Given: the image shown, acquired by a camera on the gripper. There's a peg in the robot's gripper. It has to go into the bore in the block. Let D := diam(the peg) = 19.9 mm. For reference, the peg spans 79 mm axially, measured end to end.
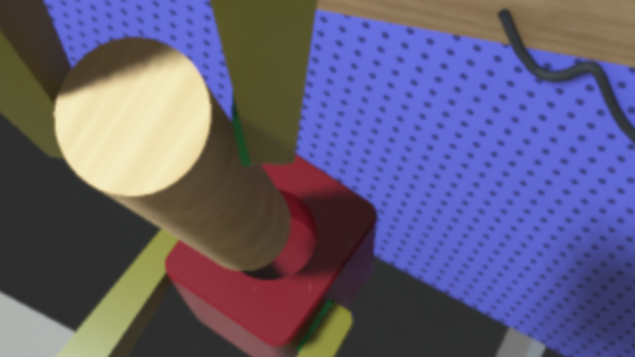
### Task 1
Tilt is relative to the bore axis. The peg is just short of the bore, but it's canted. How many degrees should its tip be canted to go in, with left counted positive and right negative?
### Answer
+6°

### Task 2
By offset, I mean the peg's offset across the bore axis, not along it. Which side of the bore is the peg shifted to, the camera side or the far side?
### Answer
The camera side, 4 mm.

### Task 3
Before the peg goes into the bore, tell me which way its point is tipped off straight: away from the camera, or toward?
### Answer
Away

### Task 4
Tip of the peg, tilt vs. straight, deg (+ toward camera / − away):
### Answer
-9°

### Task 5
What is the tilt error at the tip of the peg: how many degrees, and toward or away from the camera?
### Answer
9° away from the camera

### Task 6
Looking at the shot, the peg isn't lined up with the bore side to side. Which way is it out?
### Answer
Left

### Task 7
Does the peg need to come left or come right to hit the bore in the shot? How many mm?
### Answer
Right, 5 mm
